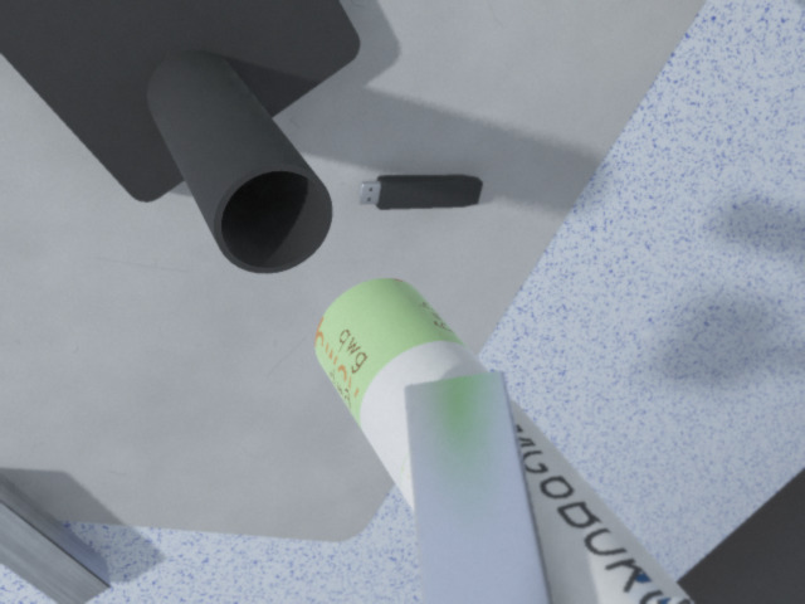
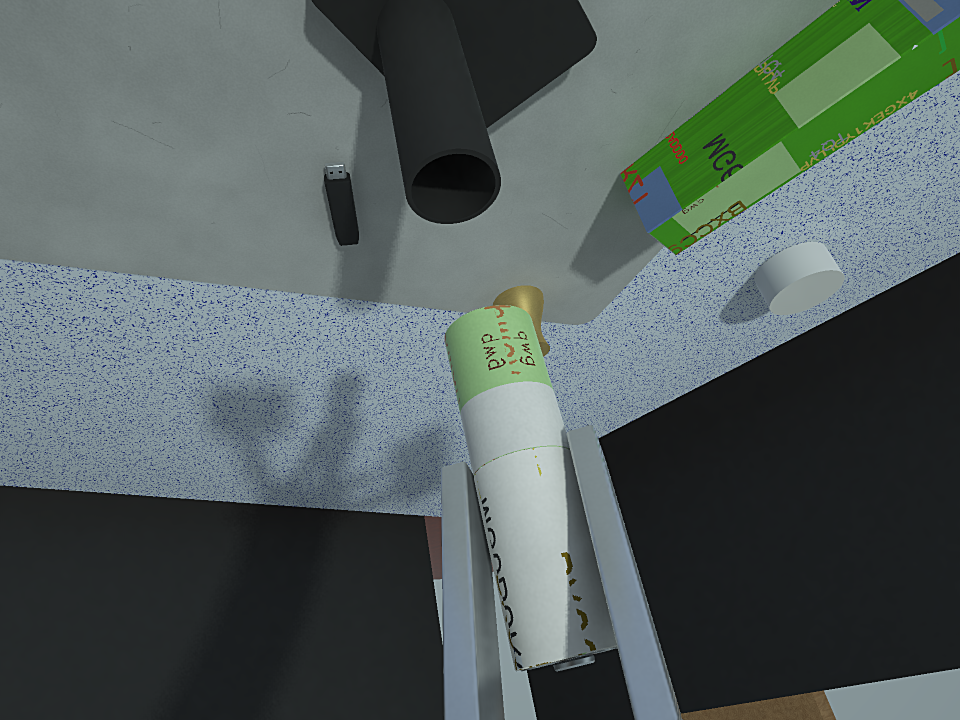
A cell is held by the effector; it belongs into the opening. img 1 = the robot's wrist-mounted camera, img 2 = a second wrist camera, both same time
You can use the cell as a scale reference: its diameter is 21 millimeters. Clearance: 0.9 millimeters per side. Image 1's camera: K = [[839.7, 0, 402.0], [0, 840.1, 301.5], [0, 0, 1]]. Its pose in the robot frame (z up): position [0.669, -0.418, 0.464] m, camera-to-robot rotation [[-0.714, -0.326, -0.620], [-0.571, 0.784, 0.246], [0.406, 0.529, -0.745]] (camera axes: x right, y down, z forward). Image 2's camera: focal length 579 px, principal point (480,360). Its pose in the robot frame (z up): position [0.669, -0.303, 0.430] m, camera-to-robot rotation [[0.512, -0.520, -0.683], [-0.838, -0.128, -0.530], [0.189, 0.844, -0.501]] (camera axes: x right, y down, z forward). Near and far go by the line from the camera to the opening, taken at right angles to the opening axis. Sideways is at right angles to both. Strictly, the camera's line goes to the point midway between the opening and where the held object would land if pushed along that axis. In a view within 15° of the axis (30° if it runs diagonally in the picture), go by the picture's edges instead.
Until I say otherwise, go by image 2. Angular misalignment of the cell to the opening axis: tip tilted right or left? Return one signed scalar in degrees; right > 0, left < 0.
-1
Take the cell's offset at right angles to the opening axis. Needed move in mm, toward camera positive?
4 mm
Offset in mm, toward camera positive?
-4 mm
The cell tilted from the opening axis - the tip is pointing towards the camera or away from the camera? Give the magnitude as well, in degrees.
1° towards
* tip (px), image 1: (371,329)
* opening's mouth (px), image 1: (274,220)
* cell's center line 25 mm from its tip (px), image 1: (437,418)
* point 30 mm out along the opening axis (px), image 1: (322,295)
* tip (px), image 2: (488,330)
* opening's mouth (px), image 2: (453,189)
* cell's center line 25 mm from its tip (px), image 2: (513,427)
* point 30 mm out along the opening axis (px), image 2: (474,276)
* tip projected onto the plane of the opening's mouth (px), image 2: (456,200)
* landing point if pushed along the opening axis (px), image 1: (293,216)
